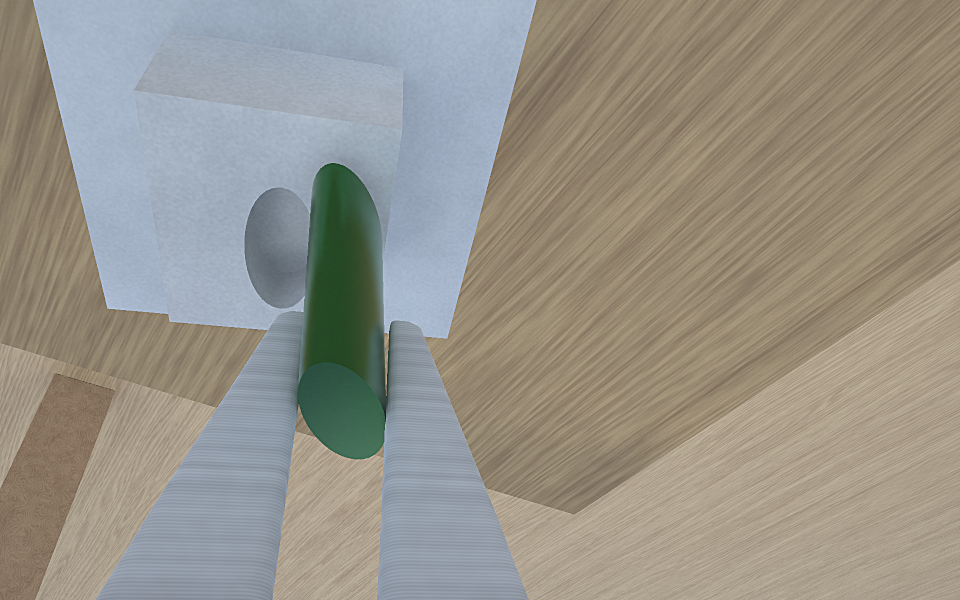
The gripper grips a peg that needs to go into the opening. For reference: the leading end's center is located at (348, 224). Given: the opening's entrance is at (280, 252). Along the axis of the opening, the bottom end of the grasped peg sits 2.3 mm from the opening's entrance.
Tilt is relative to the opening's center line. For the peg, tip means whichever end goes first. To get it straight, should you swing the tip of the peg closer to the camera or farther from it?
farther

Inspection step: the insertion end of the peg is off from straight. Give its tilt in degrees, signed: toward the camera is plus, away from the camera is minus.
6°

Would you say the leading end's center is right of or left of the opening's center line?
right

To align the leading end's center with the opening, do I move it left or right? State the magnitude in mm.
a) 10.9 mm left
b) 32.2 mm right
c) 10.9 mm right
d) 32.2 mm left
a

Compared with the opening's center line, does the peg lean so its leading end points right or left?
left

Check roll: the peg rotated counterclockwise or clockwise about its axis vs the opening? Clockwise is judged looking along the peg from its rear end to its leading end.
counterclockwise

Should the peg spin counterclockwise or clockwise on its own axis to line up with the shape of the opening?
clockwise

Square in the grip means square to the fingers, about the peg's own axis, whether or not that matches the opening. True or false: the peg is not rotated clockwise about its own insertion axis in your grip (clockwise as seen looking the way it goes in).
True

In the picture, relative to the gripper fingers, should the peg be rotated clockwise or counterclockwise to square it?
It should be rotated clockwise.

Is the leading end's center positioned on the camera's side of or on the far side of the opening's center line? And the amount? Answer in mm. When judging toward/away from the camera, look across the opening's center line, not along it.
camera's side, 11.3 mm

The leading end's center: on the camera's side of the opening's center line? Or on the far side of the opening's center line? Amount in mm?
camera's side, 11.3 mm

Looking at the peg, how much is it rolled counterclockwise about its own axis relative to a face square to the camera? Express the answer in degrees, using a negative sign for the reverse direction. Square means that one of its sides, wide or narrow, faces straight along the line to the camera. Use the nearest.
12

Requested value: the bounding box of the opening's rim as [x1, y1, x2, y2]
[244, 188, 316, 308]

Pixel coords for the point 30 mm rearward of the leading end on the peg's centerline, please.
(345, 368)

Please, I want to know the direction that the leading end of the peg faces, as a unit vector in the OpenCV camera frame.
[-0.10, -0.78, 0.62]

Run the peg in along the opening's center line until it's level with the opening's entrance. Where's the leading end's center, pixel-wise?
(349, 216)

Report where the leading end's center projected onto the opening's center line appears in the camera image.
(279, 261)
